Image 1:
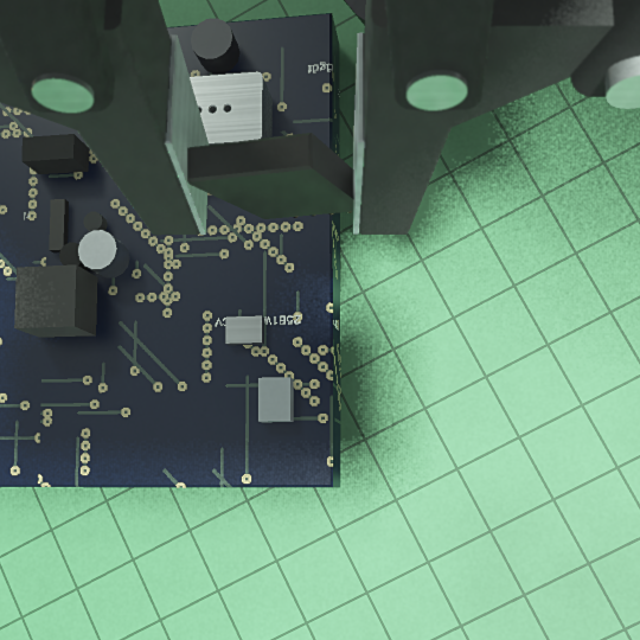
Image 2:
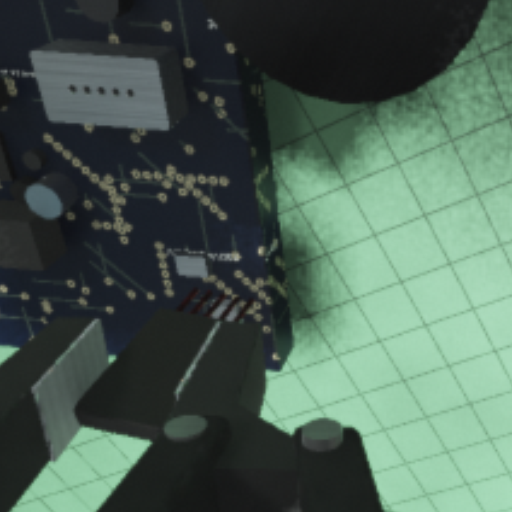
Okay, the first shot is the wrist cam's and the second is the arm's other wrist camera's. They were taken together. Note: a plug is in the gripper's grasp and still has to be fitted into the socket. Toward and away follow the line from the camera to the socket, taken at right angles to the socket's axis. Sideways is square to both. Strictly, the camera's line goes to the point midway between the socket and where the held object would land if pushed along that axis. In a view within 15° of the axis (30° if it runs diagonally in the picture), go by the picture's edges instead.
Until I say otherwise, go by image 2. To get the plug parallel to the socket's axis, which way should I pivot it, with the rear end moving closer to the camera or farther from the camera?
Closer

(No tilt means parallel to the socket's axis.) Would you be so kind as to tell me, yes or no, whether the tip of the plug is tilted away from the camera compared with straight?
No

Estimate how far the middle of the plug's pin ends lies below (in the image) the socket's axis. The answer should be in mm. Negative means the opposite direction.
35.9

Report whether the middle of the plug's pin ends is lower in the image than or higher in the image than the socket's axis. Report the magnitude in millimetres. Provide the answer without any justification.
35.9 mm lower

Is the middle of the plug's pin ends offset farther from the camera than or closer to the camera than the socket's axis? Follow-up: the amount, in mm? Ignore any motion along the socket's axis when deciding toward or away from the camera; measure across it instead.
2.3 mm closer

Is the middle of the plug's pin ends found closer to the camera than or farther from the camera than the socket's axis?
Closer

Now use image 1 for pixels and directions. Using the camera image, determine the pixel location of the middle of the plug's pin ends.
[331, 211]

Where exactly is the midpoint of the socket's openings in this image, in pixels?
[197, 110]

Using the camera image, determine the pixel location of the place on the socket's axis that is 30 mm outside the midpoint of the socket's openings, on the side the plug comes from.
[132, 10]

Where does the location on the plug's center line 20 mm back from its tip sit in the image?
[282, 180]

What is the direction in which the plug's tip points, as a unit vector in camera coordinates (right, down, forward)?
[0.30, -0.04, 0.95]

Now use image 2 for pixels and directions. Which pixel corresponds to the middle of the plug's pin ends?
[224, 295]

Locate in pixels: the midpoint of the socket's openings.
[101, 91]

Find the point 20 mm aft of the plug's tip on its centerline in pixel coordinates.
[160, 375]

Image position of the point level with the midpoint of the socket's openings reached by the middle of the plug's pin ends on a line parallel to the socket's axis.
[263, 240]

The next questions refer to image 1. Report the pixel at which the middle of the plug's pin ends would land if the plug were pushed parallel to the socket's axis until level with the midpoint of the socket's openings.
[348, 253]
